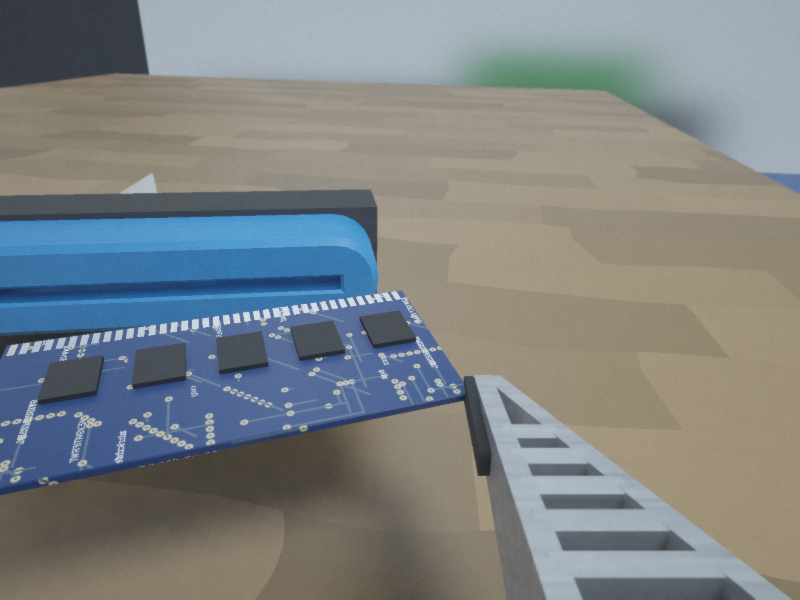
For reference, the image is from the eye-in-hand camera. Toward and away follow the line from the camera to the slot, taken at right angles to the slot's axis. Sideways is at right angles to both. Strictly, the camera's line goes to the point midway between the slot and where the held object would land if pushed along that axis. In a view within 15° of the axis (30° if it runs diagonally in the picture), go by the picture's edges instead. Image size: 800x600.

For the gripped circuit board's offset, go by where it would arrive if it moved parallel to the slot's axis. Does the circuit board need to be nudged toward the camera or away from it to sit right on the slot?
Away from it
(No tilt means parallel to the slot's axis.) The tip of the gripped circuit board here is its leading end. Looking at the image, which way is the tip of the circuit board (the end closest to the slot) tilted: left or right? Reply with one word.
left
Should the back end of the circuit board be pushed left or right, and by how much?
Left, 11°
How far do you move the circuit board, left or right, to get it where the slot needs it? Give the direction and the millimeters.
13 mm left
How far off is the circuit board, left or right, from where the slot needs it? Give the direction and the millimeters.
13 mm right
